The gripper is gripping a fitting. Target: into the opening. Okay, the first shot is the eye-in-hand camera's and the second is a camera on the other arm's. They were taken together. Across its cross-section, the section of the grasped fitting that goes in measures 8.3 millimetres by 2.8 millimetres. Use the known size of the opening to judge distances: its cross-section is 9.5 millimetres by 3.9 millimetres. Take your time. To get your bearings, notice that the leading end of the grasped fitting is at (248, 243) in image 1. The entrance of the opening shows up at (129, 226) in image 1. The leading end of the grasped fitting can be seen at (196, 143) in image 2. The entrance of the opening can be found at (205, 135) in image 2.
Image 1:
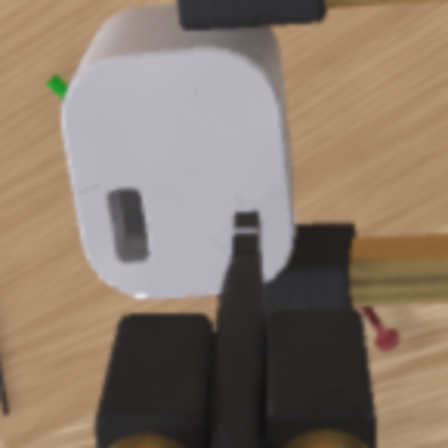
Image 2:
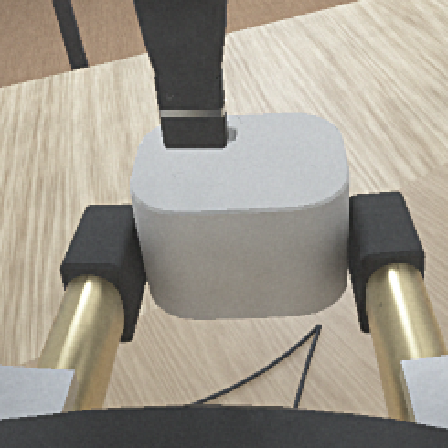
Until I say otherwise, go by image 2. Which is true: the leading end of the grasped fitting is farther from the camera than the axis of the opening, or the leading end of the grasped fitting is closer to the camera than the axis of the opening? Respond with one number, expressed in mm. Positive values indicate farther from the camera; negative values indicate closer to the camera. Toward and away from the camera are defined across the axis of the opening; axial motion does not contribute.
-14

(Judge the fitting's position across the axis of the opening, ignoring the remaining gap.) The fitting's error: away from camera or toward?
Toward the camera.

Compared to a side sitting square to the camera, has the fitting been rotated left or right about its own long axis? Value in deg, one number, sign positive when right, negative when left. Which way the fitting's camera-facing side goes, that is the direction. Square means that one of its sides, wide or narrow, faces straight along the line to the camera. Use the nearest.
-11.1

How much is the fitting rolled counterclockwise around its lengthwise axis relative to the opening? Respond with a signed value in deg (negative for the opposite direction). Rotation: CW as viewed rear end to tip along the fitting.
-3.6

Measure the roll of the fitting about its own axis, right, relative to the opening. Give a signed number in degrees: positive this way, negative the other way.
-3.6

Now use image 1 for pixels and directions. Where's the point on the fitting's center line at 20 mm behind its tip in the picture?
(244, 338)

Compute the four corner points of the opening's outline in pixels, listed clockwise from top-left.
(106, 190), (140, 188), (151, 260), (118, 263)

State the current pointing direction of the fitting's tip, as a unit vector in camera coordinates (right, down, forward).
[0.00, -0.23, 0.97]

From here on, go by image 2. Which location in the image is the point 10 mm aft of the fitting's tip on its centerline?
(188, 75)

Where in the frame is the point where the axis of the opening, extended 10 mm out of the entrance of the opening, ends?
(199, 77)

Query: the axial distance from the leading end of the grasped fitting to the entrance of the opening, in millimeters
8

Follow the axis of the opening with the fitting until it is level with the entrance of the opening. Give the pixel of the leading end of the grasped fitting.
(202, 190)

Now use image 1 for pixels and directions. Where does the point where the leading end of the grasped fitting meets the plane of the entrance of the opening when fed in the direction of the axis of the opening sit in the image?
(250, 213)
